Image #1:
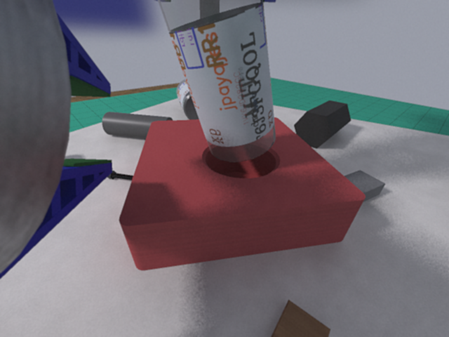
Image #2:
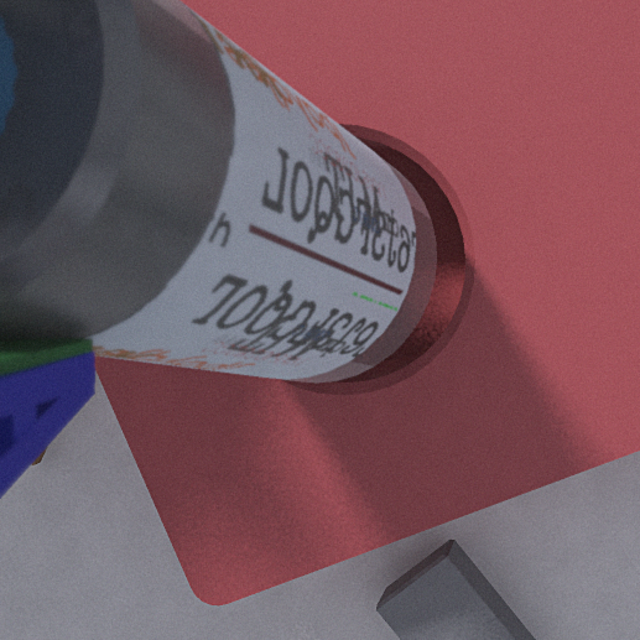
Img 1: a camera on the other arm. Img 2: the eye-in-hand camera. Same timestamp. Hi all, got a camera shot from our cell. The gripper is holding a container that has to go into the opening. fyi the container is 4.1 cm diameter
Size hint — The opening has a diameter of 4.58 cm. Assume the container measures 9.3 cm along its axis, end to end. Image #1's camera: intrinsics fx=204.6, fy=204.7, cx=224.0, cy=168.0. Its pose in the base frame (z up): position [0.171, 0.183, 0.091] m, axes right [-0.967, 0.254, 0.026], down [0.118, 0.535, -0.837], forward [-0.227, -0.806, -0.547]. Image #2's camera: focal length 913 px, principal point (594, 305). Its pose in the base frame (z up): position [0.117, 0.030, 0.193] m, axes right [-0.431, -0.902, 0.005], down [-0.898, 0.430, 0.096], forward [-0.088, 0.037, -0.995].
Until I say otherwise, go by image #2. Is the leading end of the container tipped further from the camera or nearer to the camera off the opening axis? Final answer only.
nearer
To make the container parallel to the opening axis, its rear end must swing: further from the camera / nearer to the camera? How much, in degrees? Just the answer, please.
7 degrees nearer
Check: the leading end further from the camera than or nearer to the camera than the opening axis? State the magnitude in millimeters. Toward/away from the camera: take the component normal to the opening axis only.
0 mm
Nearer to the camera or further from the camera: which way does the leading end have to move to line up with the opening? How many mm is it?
0 mm
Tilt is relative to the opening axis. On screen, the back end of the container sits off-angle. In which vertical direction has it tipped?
Up
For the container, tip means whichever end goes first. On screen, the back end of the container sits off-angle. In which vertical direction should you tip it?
Down
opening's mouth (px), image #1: (240, 155)
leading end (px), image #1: (242, 142)
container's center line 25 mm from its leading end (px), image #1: (234, 105)
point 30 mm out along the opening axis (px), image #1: (244, 109)
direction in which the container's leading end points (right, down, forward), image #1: [0.24, 0.74, 0.63]
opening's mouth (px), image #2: (339, 261)
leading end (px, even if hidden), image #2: (327, 265)
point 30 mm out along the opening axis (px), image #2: (284, 270)
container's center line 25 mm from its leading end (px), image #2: (251, 233)
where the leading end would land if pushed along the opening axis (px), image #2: (341, 262)
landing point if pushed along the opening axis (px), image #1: (241, 155)
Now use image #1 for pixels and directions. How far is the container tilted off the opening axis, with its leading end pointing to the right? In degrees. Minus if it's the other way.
+14
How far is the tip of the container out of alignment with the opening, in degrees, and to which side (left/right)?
14 degrees, right
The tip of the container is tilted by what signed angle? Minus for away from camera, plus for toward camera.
-9°
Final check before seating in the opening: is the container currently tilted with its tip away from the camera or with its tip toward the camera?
It is tilted with its tip 9° away from the camera.
